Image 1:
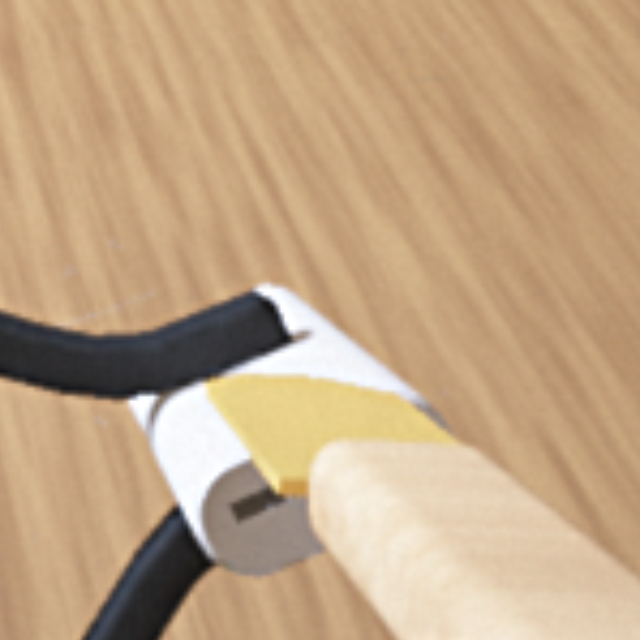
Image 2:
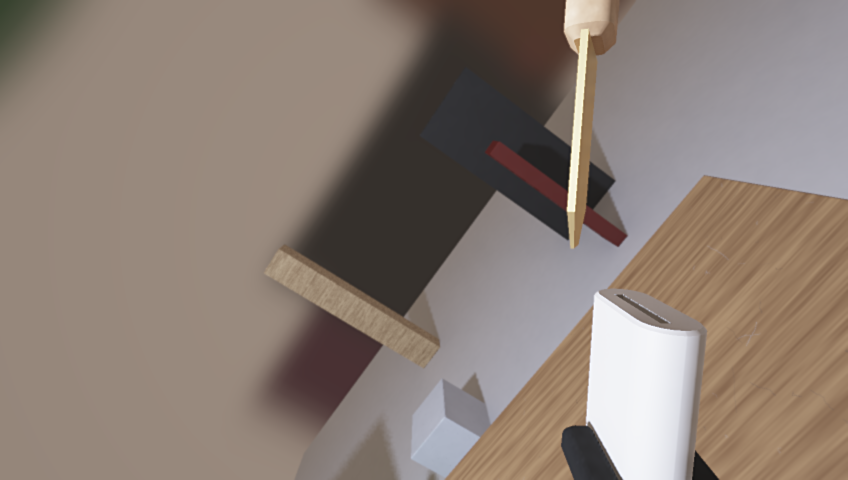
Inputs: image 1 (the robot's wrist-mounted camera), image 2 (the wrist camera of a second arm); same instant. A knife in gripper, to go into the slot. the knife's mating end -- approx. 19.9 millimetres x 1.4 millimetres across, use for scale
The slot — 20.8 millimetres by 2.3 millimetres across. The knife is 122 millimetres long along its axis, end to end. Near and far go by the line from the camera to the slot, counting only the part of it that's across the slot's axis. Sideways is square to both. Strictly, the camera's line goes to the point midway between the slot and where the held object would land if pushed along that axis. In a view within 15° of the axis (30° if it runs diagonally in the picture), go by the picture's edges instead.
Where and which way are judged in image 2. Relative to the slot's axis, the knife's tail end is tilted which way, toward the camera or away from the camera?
Away
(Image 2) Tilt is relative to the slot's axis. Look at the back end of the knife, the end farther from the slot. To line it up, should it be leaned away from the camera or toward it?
Toward it
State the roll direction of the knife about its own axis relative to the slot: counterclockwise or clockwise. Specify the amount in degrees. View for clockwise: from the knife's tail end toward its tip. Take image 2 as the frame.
Clockwise, 26.4°
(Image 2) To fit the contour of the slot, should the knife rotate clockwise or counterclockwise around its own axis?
Counterclockwise
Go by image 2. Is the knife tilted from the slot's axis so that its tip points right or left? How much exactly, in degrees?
Left, 0.9°
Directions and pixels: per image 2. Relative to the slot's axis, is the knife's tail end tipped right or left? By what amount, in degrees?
Right, 0.9°
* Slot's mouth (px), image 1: [315, 477]
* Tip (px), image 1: [281, 376]
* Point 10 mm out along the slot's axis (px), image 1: [335, 502]
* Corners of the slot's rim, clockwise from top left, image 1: [228, 504], [393, 431], [402, 450], [237, 523]
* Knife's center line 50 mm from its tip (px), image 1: [427, 521]
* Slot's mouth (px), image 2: [639, 307]
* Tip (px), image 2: [574, 246]
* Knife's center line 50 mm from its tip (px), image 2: [593, 8]
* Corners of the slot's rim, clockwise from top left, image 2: [614, 294], [623, 294], [671, 323], [660, 323]
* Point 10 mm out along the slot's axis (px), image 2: [643, 263]
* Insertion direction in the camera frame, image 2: [-0.01, 0.99, 0.13]
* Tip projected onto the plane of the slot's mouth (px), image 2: [571, 305]
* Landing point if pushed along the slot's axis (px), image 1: [258, 351]
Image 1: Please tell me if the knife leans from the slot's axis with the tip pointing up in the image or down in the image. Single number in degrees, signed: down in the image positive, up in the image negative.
-0.9
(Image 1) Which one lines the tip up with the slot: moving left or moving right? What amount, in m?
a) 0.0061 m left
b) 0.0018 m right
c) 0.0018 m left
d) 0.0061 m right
d
